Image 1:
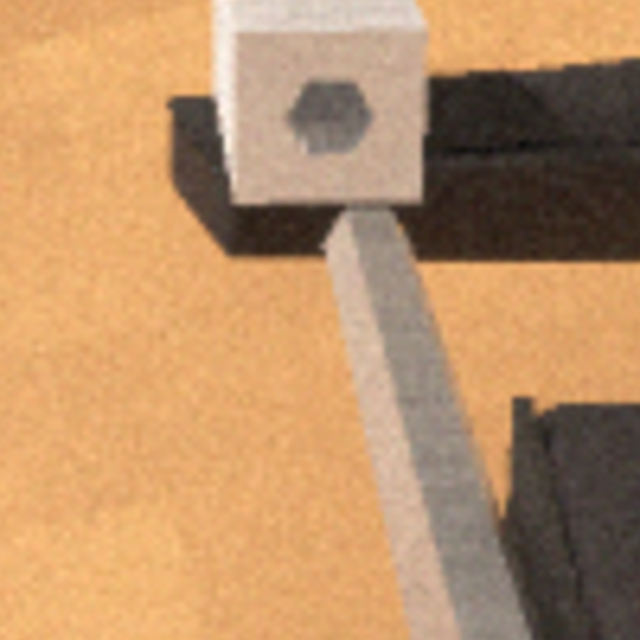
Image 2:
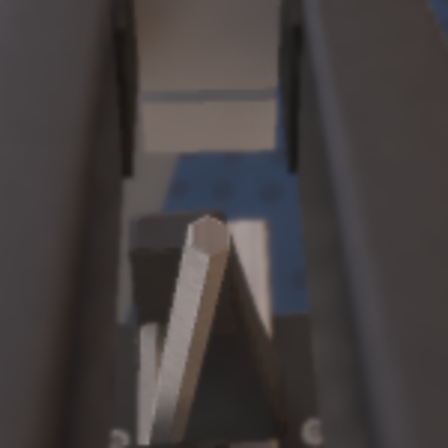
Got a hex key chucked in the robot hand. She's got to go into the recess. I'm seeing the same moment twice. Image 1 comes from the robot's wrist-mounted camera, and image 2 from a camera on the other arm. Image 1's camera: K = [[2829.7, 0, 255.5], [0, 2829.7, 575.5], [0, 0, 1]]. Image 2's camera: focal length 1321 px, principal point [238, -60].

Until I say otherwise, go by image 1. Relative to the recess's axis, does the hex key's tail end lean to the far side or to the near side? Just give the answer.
Near side

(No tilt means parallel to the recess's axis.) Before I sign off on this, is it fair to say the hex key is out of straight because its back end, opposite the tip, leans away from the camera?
No

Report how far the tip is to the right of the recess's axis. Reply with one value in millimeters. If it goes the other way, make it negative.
0.1
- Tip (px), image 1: [366, 244]
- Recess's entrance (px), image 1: [329, 117]
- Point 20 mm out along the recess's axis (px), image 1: [362, 234]
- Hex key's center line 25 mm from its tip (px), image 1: [403, 373]
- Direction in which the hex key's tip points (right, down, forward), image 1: [-0.03, -0.35, 0.94]
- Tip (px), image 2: [209, 234]
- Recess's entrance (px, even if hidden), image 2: [209, 96]
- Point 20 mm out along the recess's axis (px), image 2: [211, 223]
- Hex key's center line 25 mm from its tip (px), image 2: [184, 348]
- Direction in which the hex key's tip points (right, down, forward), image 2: [0.13, -0.68, -0.72]
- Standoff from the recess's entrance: 22.1 mm
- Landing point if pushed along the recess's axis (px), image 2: [206, 97]
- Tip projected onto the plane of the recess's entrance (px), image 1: [330, 114]
